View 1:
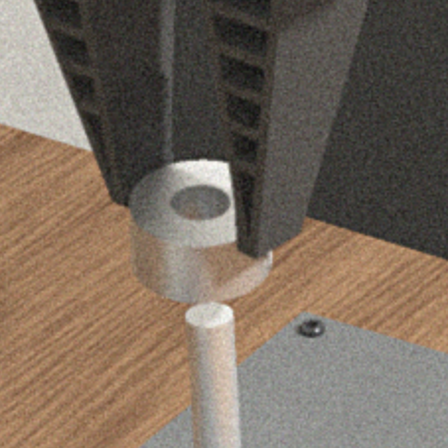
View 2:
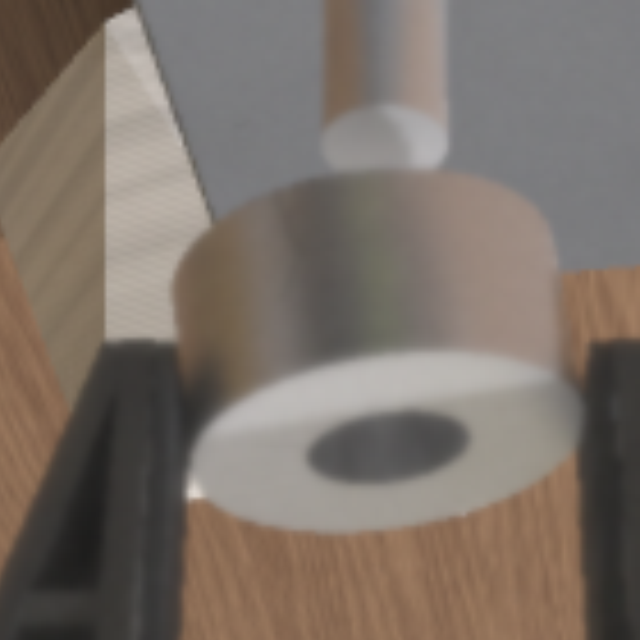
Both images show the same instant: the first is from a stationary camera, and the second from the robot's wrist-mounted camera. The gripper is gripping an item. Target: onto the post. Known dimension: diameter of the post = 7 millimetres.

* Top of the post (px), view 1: (209, 314)
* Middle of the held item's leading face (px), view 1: (201, 260)
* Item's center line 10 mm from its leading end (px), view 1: (200, 206)
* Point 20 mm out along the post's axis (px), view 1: (201, 195)
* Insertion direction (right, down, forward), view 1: [0.00, 0.88, 0.47]
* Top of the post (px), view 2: (384, 145)
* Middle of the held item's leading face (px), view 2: (362, 270)
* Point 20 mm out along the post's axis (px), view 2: (384, 460)
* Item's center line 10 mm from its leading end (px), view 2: (387, 438)
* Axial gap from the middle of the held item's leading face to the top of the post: 9 mm
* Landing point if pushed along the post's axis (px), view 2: (362, 141)
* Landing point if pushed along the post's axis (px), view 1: (204, 311)
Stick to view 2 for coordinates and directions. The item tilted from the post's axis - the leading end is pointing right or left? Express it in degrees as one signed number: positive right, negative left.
-8
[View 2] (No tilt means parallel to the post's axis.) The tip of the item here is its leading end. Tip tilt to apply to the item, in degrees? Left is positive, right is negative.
-8°
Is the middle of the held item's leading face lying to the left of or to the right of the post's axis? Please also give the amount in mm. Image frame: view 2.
Left, 1 mm
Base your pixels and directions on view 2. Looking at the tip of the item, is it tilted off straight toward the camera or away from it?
Toward
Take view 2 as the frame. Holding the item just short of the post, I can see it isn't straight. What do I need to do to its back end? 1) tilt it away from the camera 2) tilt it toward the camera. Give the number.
2
